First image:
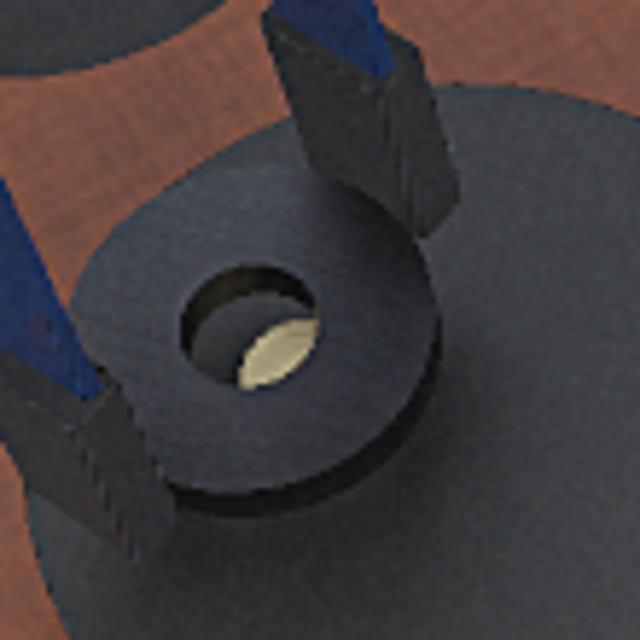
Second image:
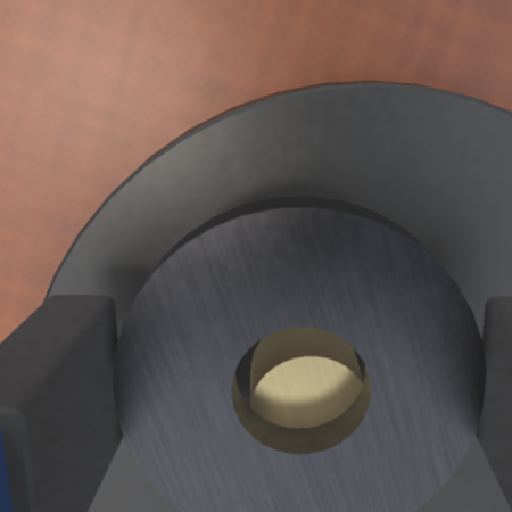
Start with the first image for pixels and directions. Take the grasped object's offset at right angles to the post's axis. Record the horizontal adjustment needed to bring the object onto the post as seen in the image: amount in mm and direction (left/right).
5.8 mm right
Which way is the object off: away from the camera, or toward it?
away
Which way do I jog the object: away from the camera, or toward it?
toward
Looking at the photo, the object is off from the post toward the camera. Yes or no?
No
